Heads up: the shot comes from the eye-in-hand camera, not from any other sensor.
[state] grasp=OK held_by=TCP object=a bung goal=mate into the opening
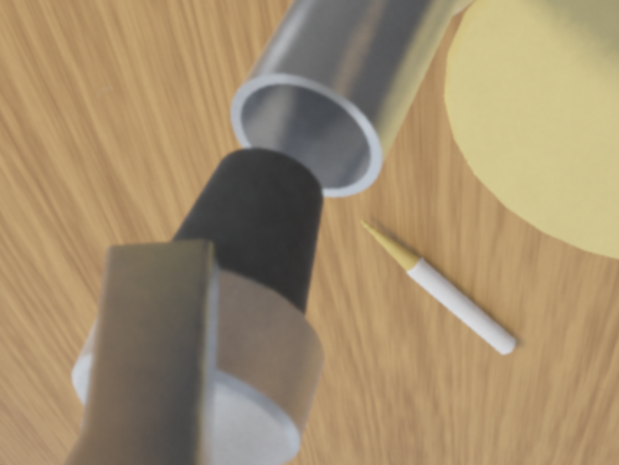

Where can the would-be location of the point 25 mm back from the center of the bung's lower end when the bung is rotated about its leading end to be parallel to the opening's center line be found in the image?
[198, 319]

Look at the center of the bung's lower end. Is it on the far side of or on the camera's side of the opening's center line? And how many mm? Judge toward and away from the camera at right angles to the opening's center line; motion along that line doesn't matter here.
Camera's side, 2.3 mm

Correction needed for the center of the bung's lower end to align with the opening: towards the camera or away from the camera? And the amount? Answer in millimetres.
Away, 2.3 mm

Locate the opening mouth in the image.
[304, 139]

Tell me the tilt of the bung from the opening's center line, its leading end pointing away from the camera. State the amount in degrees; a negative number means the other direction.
+3

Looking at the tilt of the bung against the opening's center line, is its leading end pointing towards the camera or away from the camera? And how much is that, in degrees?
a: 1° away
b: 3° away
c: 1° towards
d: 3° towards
b

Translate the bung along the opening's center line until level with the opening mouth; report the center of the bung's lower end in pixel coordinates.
[302, 127]

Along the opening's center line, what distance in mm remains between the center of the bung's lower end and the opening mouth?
13.2 mm

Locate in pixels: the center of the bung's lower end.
[269, 188]

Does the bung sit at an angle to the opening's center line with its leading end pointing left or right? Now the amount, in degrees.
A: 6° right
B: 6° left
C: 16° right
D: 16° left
B

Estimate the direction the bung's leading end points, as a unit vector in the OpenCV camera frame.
[0.25, -0.82, 0.51]

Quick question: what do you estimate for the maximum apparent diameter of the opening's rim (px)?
141 px

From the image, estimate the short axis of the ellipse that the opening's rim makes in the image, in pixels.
90 px
